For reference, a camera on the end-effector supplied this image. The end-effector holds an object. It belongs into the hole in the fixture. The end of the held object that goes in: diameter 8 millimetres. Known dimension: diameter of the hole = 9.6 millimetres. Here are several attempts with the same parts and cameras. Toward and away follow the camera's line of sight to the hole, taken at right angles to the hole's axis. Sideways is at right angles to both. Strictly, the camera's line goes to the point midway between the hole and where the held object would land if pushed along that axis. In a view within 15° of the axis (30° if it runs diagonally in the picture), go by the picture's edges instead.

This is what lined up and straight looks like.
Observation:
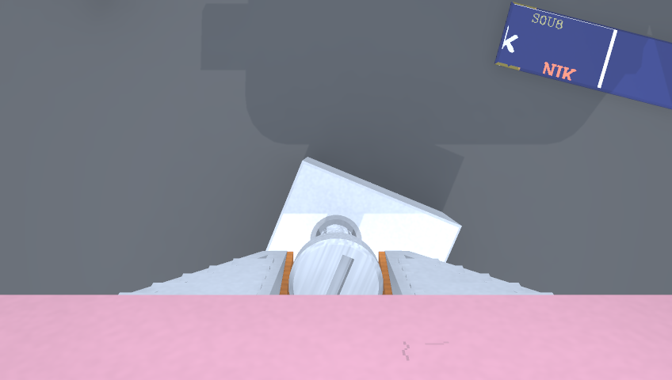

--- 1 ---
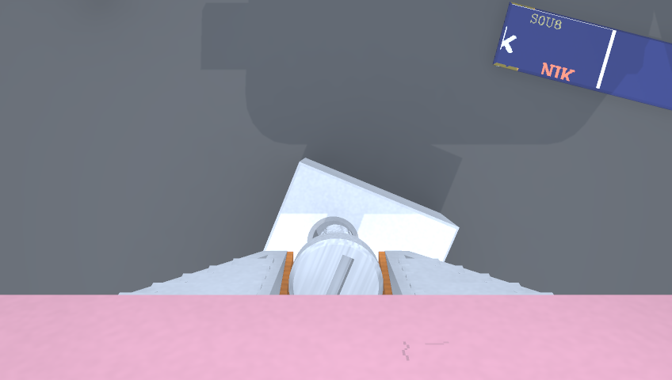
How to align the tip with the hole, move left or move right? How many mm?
1 mm left
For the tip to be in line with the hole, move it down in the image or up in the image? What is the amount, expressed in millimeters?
0 mm
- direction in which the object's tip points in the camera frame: [0.00, -0.10, 1.00]

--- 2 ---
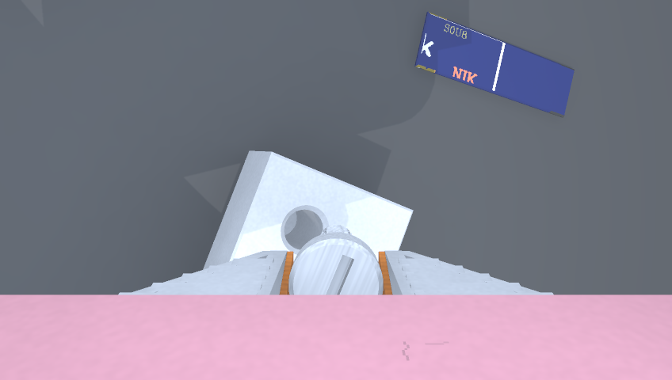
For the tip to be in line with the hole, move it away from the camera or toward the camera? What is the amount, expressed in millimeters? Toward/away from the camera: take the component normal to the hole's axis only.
6 mm toward
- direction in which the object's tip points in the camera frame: [0.00, -0.10, 1.00]

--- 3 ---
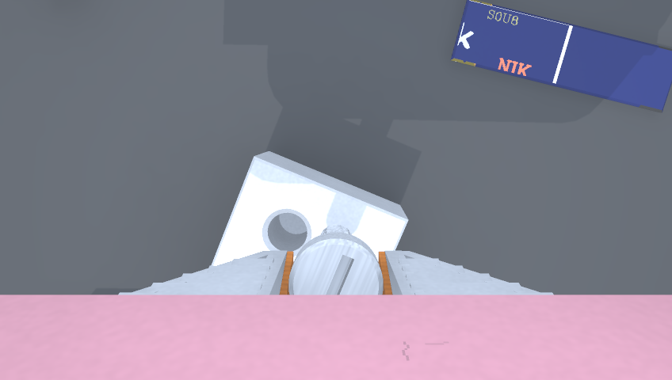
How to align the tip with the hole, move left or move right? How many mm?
12 mm left
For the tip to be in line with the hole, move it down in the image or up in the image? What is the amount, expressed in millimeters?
1 mm up
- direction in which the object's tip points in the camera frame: [0.00, -0.10, 1.00]

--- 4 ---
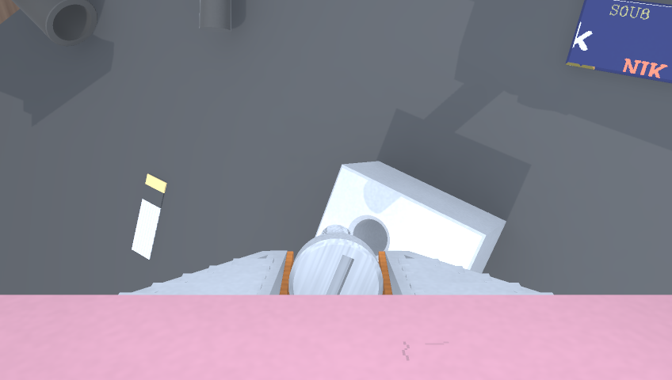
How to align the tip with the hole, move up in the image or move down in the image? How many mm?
2 mm down
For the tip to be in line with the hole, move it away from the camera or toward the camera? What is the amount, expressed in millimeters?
1 mm toward
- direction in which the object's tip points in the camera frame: [0.00, -0.10, 1.00]

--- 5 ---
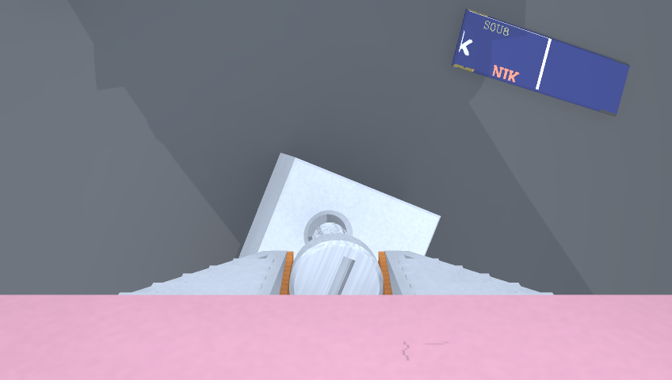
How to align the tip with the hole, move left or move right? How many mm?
1 mm right
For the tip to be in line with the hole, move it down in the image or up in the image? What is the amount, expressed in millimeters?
0 mm
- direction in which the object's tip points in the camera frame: [-0.04, -0.12, 0.99]

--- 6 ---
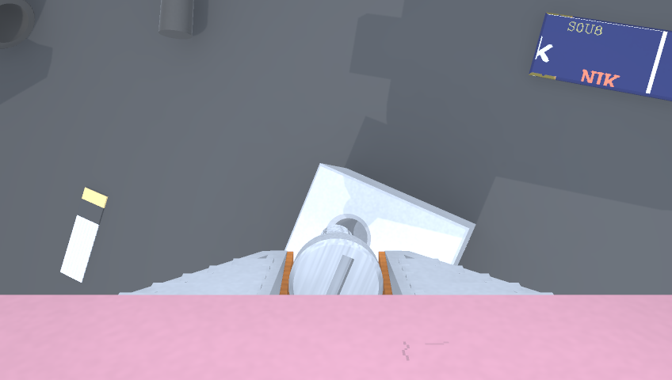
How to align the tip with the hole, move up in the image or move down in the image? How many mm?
0 mm
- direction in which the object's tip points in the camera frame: [0.00, -0.10, 1.00]

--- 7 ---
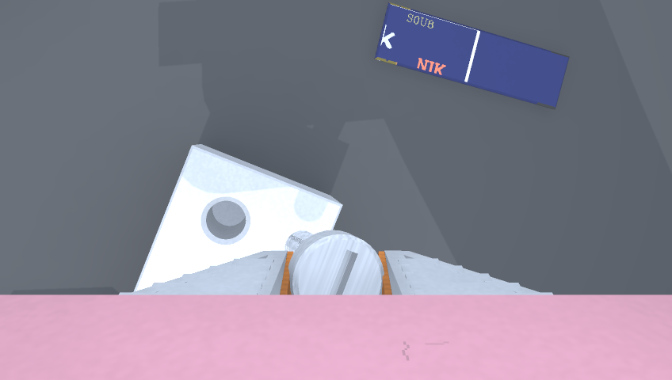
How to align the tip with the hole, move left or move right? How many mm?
17 mm left
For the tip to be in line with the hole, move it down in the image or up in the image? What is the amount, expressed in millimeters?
5 mm up
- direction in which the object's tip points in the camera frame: [-0.23, -0.04, 0.97]
